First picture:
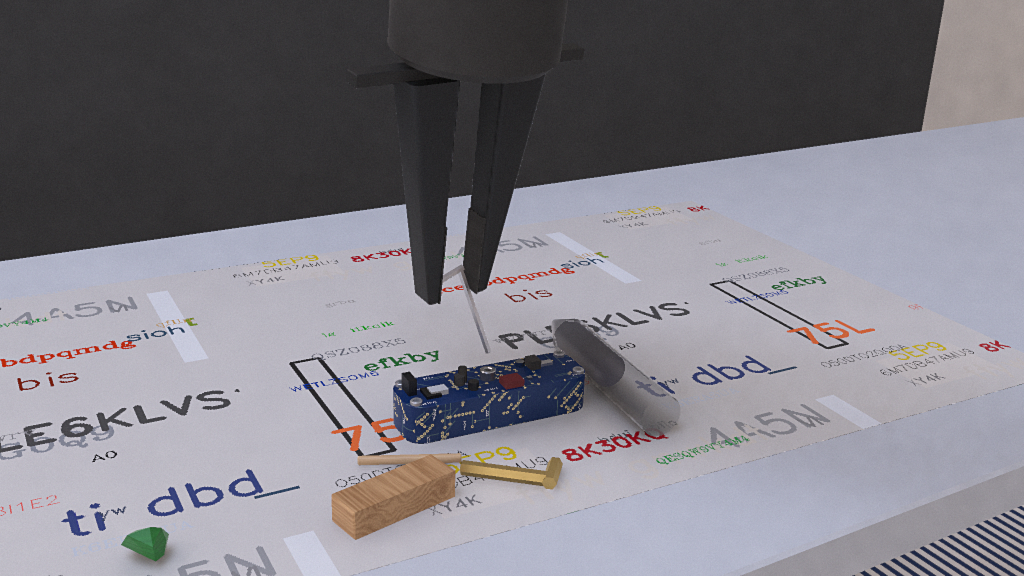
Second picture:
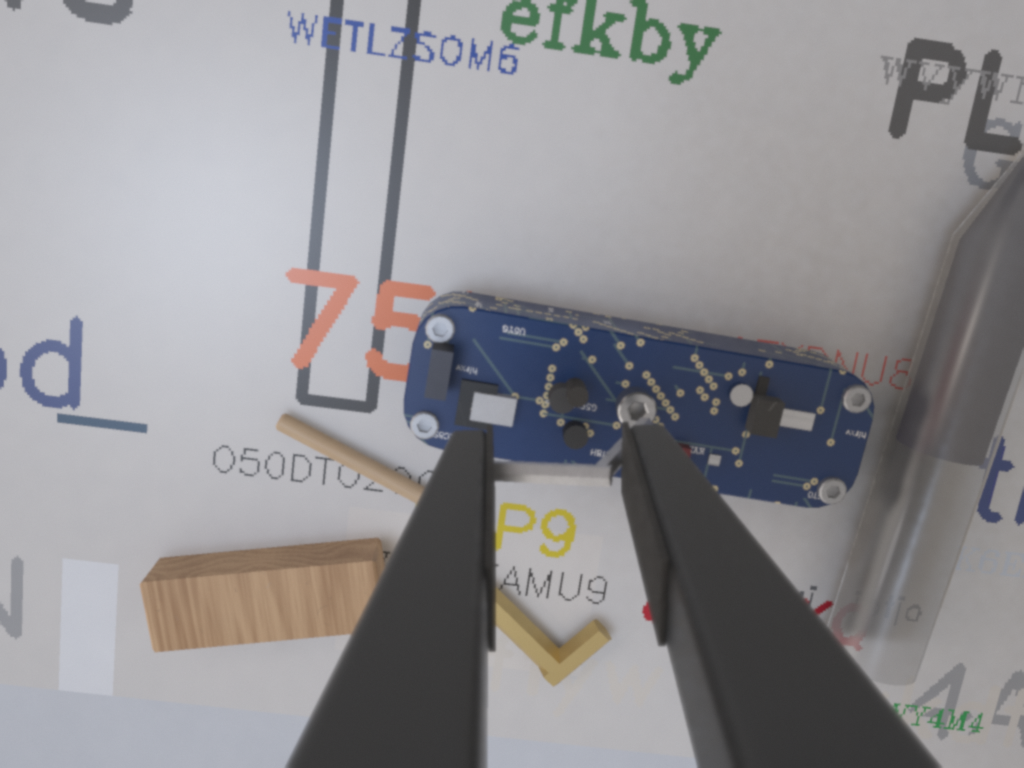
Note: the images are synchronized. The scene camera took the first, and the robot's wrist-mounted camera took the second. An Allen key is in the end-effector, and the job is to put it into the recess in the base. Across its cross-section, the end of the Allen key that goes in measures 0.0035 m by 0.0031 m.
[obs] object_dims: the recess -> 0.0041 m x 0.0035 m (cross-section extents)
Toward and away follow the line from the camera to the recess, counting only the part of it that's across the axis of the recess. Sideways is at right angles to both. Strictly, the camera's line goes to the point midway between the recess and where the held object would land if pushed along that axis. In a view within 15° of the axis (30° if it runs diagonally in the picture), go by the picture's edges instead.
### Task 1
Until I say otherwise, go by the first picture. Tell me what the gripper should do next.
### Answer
Swing the Allen key's back end 18 deg right and 4 deg away from the camera, pivoting on its tip. Roll it 12 deg clockwise, as seen from its back end. Then guide it straight in.

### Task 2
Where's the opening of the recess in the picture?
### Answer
(487, 369)

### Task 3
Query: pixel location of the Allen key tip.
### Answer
(488, 352)

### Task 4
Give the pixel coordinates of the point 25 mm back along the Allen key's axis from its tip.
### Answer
(474, 311)

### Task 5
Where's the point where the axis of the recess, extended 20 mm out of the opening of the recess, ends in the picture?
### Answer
(488, 334)

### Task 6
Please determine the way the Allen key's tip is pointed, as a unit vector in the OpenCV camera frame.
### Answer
[0.28, 0.86, 0.43]

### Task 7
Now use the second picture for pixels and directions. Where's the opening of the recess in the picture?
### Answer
(637, 411)

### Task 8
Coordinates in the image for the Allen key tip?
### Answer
(645, 424)

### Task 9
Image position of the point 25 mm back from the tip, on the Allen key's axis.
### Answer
(625, 446)

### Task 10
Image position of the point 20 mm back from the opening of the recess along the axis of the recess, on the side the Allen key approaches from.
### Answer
(652, 439)

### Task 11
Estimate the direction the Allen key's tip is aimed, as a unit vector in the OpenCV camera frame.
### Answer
[0.27, -0.12, 0.96]

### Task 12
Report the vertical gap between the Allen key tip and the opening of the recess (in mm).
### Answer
9.9

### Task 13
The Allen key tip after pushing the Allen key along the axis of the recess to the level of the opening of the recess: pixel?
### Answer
(638, 411)

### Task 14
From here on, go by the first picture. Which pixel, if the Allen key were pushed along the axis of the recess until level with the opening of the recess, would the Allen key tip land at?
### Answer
(488, 369)

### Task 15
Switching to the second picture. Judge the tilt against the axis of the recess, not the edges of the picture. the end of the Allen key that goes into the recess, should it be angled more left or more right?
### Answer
left

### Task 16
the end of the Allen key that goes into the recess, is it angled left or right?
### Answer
right

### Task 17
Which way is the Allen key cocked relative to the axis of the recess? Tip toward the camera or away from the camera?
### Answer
Away

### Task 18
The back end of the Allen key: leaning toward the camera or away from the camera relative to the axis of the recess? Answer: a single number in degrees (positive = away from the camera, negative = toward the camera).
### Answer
-14
